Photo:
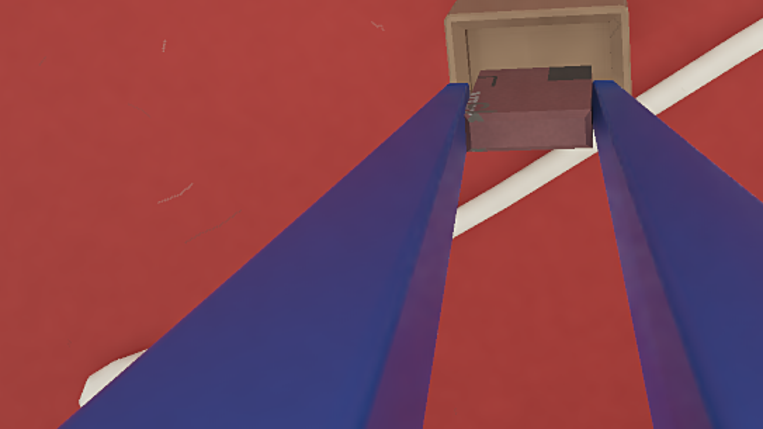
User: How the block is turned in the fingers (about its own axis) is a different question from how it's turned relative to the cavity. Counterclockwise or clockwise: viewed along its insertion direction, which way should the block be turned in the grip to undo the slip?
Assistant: It should be turned clockwise in the grip.
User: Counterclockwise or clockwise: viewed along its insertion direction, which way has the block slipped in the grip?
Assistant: It has slipped counterclockwise in the grip.
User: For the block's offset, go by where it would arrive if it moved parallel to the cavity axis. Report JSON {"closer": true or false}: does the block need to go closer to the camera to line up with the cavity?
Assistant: {"closer": true}
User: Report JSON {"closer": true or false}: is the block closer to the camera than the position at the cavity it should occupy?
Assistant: {"closer": false}
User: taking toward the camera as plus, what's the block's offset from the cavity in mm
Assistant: -3 mm
